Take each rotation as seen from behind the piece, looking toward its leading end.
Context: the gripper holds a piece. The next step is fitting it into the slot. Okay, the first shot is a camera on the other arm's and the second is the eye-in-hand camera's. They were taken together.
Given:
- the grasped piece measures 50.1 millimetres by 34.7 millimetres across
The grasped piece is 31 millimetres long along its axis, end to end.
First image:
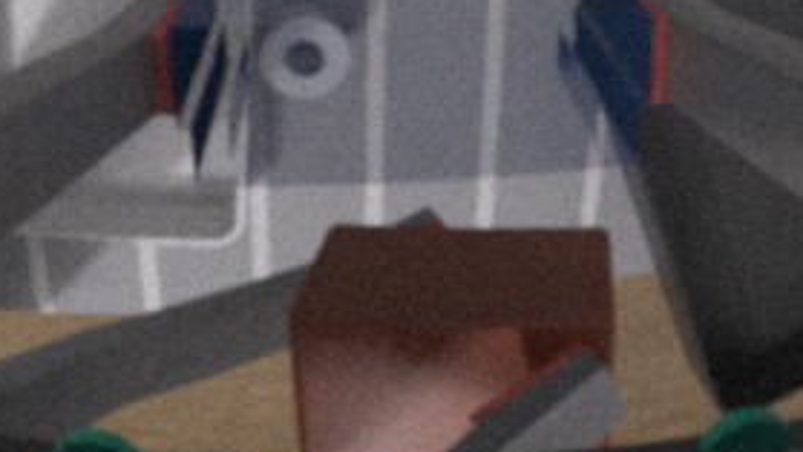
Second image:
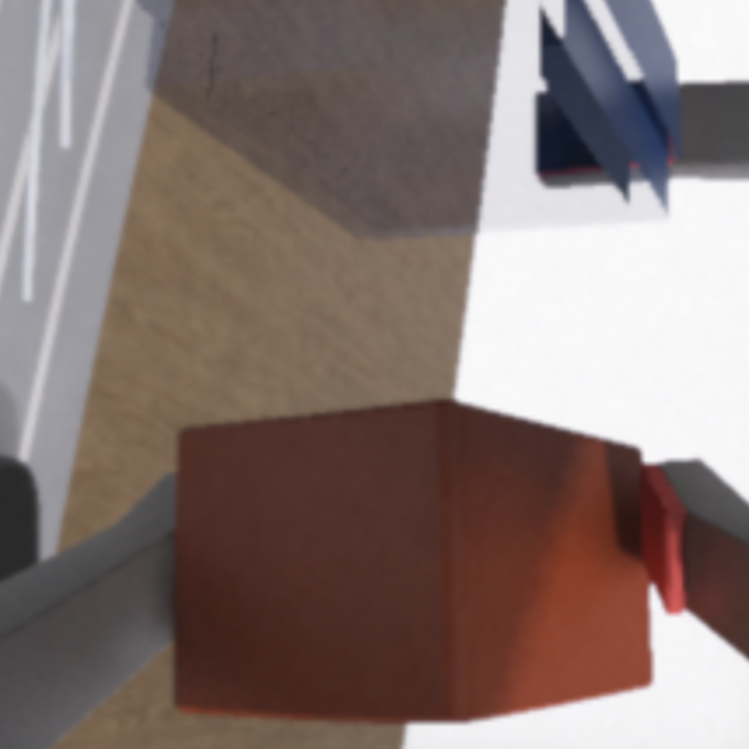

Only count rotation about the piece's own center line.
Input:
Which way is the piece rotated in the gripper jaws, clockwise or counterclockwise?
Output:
Counterclockwise
